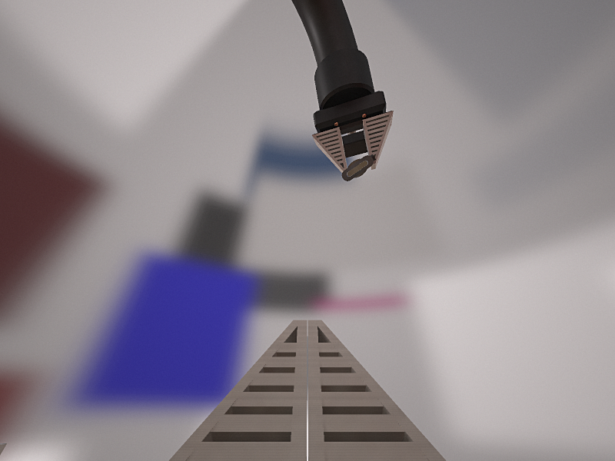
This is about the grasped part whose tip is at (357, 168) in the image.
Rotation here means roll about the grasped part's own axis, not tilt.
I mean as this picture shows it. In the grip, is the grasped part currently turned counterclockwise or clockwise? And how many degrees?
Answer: Counterclockwise, 21°
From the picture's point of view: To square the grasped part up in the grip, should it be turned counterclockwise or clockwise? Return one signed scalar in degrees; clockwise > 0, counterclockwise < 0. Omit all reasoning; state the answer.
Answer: 21
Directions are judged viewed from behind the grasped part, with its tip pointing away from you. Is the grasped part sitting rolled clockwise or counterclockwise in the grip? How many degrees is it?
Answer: Clockwise, 21°
